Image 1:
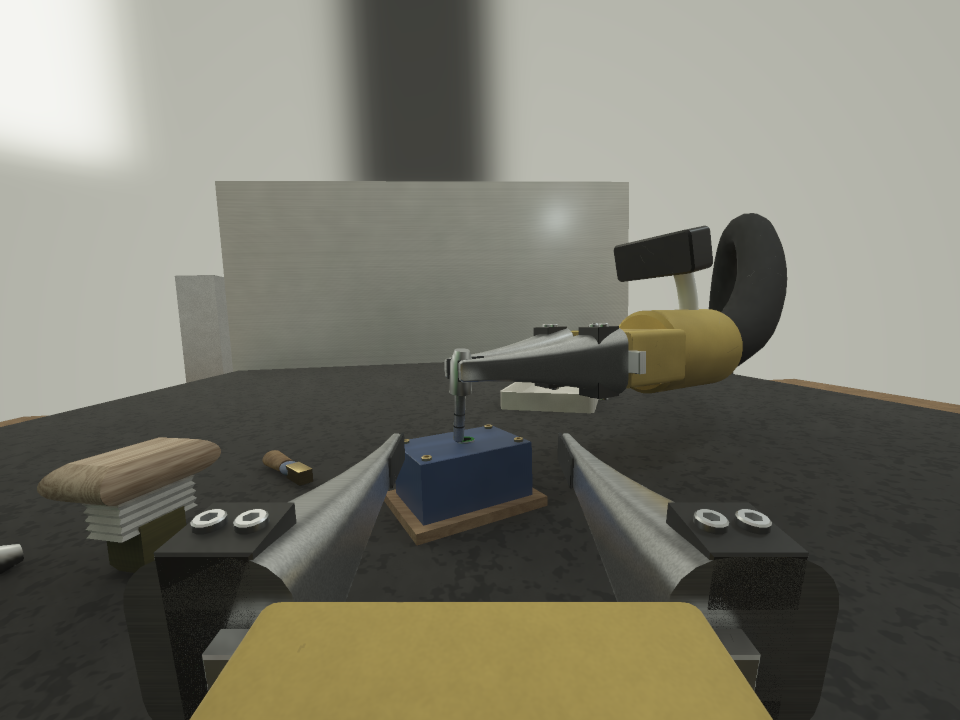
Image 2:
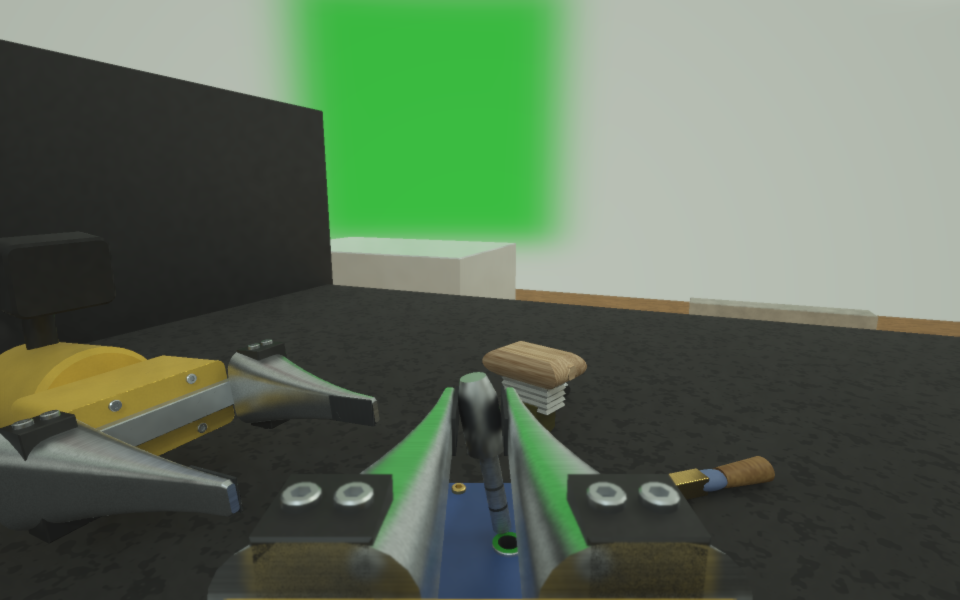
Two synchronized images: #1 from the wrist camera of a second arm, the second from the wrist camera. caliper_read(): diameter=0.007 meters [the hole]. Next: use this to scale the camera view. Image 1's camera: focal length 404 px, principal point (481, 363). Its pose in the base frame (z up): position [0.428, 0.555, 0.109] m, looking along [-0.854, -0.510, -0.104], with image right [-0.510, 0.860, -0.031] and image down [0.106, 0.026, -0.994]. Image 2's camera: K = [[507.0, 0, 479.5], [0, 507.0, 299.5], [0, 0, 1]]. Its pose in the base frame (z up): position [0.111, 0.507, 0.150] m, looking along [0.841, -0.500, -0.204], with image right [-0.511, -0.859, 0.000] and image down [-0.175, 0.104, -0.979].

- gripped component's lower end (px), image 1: (458, 440)
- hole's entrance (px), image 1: (465, 439)
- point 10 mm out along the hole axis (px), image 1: (465, 422)
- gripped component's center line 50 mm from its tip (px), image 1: (461, 358)
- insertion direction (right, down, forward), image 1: [0.03, 0.99, 0.10]
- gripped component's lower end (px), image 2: (502, 529)
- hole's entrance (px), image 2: (508, 542)
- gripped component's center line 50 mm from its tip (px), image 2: (475, 390)
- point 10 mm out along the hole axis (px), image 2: (508, 514)
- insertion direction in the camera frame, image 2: [0.00, 0.98, 0.20]
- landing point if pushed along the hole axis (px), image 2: (502, 531)
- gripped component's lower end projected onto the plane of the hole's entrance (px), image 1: (458, 441)
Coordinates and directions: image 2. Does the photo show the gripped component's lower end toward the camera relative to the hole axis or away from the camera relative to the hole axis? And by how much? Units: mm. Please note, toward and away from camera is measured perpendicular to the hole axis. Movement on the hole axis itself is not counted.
away, 5 mm
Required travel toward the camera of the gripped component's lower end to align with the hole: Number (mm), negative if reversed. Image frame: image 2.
5
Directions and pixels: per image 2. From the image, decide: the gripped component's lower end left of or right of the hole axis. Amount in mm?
left, 2 mm
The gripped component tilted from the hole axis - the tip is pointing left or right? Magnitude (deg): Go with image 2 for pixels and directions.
right, 10°
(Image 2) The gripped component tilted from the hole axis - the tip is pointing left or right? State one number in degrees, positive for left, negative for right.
-10
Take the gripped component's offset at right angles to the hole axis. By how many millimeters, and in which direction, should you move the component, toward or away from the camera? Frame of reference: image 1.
4 mm away from the camera
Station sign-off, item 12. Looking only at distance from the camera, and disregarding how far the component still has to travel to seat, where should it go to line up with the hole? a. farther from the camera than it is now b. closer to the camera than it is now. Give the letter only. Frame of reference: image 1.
a
